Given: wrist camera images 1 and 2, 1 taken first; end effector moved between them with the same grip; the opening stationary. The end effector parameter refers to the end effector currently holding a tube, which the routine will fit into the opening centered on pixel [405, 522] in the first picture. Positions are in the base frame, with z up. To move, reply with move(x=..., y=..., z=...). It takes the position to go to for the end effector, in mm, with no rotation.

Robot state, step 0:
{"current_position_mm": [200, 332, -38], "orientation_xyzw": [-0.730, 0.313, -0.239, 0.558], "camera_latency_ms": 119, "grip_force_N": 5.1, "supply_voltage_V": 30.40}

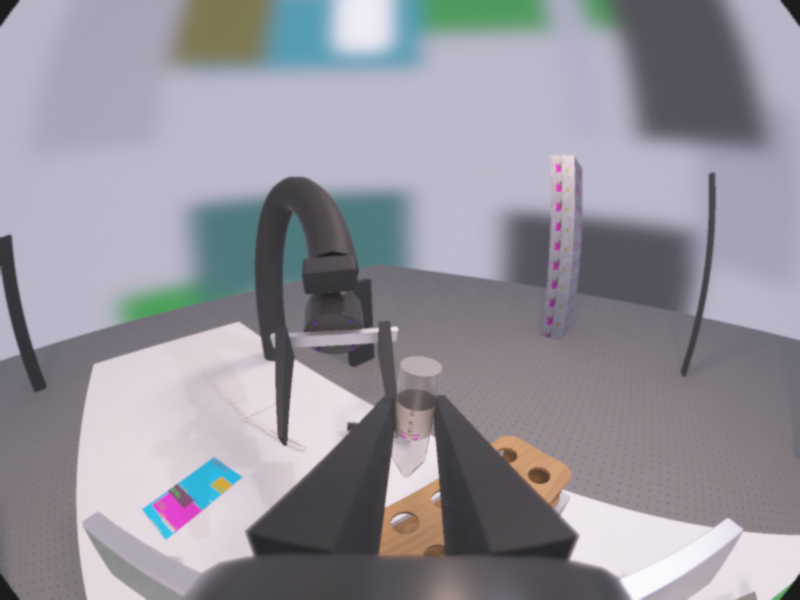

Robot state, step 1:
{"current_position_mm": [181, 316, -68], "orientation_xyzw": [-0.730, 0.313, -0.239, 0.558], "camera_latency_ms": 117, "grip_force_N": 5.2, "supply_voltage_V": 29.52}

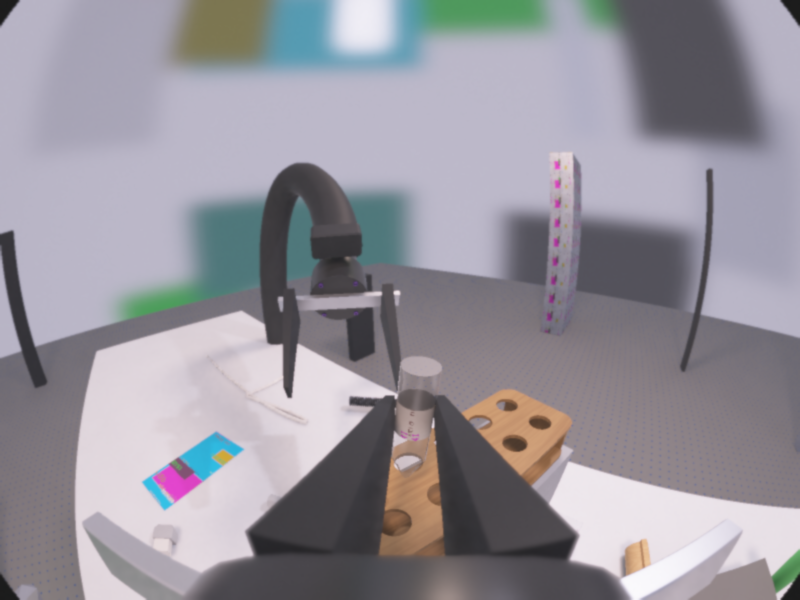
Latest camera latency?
117 ms
